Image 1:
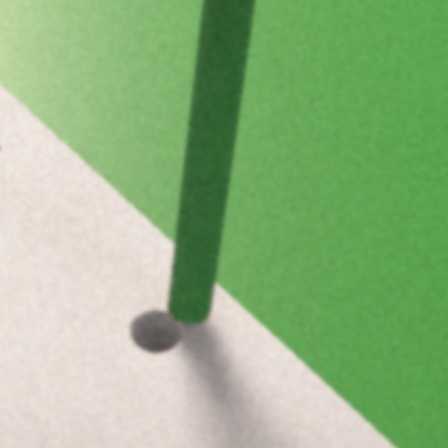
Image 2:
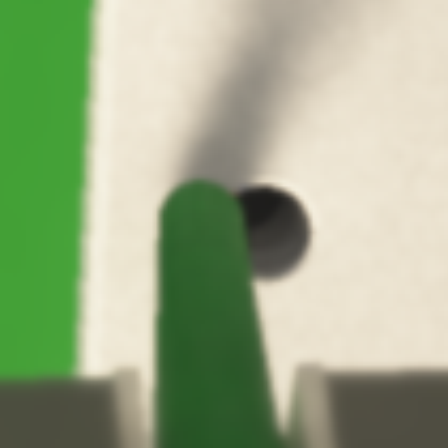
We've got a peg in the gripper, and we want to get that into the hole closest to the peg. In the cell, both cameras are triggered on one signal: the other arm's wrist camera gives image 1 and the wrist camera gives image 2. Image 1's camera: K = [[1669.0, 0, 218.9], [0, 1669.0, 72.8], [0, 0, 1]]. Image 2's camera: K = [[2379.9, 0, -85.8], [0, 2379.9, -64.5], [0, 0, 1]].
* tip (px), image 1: (189, 307)
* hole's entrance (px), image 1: (156, 331)
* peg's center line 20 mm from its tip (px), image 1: (210, 146)
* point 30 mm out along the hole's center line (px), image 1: (169, 90)
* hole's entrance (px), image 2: (265, 231)
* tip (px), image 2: (199, 221)
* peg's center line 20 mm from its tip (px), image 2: (206, 304)
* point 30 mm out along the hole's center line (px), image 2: (343, 370)
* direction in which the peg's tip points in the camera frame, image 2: [0.11, -0.05, 0.99]
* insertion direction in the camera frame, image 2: [0.05, -0.05, 1.00]
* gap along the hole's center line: 1.4 mm
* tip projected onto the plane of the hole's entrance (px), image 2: (197, 216)
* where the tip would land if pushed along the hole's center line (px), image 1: (188, 317)
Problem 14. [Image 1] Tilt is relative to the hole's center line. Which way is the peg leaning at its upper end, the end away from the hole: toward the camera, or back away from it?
Back away from it
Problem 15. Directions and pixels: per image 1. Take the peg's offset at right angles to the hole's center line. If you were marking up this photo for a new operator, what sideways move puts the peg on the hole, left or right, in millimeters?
Left, 2.9 mm
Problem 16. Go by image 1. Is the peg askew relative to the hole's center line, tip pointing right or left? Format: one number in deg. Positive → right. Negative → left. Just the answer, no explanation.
-2
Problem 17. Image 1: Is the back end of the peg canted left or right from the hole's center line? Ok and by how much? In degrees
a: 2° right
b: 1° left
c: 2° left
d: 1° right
a
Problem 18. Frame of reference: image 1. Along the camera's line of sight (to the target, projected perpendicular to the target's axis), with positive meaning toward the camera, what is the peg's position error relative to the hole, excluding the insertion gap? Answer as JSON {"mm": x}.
{"mm": -1.9}
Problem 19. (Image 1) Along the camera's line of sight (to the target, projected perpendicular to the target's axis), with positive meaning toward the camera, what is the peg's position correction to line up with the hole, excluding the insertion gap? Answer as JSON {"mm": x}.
{"mm": 1.9}
